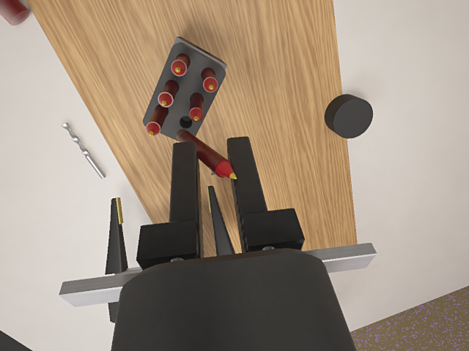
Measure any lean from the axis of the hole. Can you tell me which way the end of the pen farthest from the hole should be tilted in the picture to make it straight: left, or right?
Left
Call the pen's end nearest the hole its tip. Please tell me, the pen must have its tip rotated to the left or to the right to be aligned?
To the right.
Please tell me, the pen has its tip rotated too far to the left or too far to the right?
Too far to the left.
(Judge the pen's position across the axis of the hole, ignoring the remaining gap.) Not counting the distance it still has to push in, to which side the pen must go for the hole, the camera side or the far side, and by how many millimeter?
To the far side, 2.5 mm.
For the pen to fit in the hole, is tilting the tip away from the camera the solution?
No
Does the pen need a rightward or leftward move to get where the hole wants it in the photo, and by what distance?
Rightward, 1.5 mm
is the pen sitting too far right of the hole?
no
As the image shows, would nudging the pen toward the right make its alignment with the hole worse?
No
